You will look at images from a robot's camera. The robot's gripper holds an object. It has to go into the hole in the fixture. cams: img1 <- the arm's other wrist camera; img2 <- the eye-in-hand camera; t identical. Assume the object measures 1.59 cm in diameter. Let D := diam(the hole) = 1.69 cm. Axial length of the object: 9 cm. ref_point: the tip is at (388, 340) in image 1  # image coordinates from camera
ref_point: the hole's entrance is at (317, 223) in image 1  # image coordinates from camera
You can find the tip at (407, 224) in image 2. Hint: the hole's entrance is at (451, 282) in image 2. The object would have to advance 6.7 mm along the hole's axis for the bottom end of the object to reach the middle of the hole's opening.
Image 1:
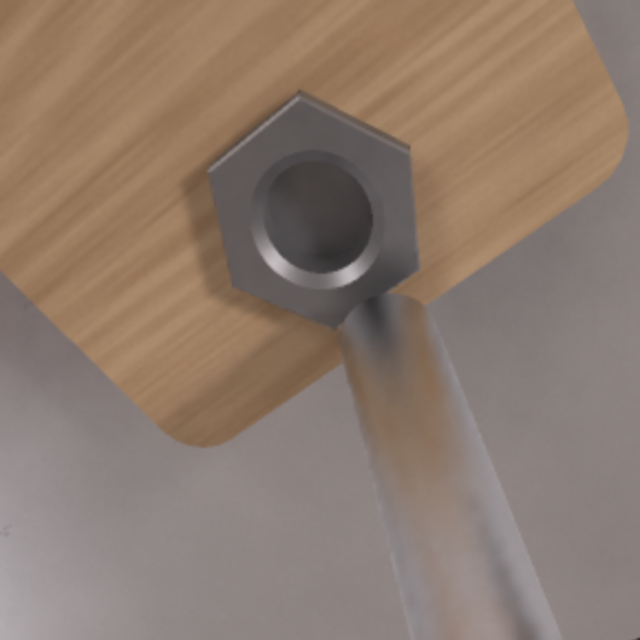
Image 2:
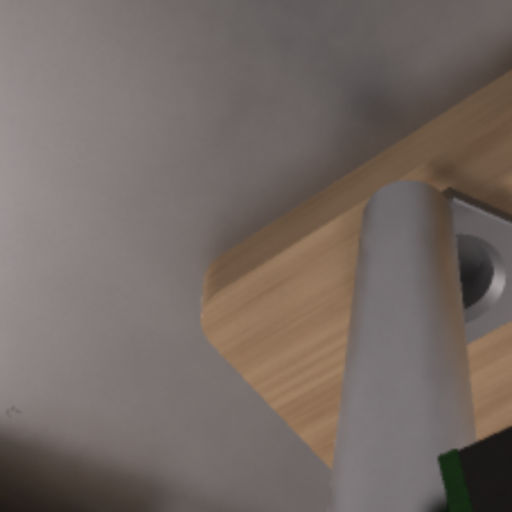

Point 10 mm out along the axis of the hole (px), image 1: (314, 244)
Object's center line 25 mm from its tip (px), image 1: (417, 430)
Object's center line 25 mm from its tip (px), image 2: (407, 290)
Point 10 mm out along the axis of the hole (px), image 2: (460, 312)
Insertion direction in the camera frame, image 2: [-0.06, -0.62, 0.78]
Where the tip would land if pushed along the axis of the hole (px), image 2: (402, 205)
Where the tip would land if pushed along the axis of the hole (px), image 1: (387, 323)
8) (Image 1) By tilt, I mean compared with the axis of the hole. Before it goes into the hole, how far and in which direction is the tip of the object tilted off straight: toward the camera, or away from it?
6° toward the camera
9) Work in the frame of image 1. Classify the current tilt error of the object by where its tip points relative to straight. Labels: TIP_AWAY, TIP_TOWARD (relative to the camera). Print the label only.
TIP_TOWARD
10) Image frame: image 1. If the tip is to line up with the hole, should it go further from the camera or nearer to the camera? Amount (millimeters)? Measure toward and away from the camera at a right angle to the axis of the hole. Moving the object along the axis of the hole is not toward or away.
Nearer, 15.2 mm
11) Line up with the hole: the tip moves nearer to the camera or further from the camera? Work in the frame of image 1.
Nearer
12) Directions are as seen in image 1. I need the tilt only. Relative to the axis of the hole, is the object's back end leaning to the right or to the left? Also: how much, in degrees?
Right, 9°
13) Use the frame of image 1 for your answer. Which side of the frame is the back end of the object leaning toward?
Right
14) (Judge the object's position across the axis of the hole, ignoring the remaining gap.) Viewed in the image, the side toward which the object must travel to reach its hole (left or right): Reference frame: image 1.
Left
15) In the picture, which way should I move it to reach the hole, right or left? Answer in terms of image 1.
left
